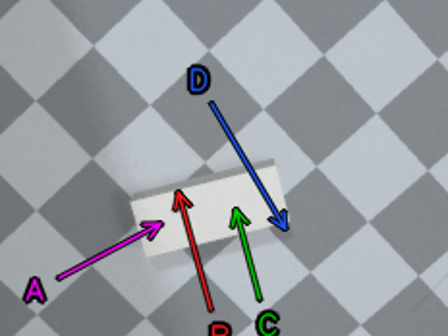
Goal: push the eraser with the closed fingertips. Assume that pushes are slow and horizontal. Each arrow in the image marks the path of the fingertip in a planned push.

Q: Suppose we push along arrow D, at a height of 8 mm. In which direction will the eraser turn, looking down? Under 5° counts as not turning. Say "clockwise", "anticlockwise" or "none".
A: clockwise
